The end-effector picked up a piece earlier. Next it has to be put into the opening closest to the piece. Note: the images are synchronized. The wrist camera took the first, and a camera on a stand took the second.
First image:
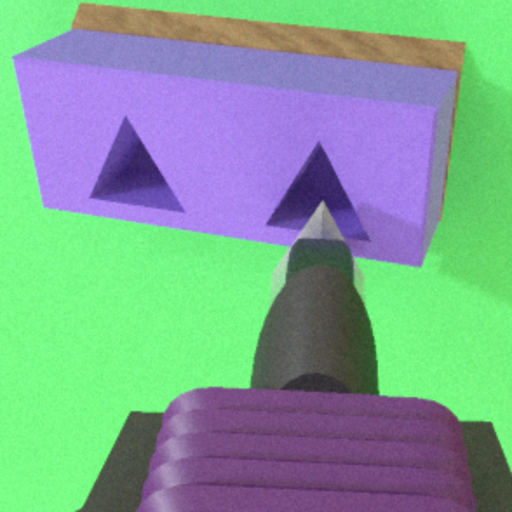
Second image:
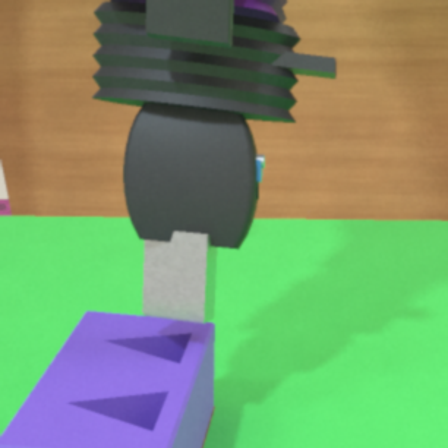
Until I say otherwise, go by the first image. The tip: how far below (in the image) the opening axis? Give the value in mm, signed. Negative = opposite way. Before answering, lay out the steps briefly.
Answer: Tip at (320, 248), opening at (317, 203)
Gap along the axis ≈ 7.1 mm
Pushed straight in, it lands at (328, 234)
Its miss has a component of 29.0 px down in the image
Scale that way ≈ 4.09 px/mm
Offset = 29.0 / 4.09 = 7.1 mm
Final answer: 7.1

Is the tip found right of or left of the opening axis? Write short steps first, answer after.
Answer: Tip at (320, 248), opening at (317, 203)
Gap along the axis ≈ 7.1 mm
Pushed straight in, it lands at (328, 234)
Its miss has a component of 10.8 px right
Scale that way ≈ 4.31 px/mm
Offset = 10.8 / 4.31 = 2.5 mm
Final answer: right

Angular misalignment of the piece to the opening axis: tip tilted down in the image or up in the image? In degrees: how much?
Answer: 0°

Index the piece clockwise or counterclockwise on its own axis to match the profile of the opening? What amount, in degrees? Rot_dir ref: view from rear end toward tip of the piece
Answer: counterclockwise, 2°

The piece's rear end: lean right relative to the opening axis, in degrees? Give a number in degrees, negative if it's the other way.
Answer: 15

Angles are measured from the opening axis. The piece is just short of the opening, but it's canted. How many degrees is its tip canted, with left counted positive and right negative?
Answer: +15°
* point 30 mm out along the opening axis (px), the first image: (274, 267)
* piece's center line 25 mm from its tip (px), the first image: (317, 309)
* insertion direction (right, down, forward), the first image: [0.26, -0.57, 0.78]
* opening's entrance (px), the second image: (158, 345)
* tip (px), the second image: (186, 319)
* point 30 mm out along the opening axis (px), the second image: (158, 235)
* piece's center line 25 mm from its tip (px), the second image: (190, 225)
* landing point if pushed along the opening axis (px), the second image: (186, 344)

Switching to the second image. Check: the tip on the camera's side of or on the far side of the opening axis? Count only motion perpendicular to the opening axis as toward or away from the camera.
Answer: far side

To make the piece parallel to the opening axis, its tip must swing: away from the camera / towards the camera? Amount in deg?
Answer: away, 15°

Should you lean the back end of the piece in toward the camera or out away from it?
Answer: toward
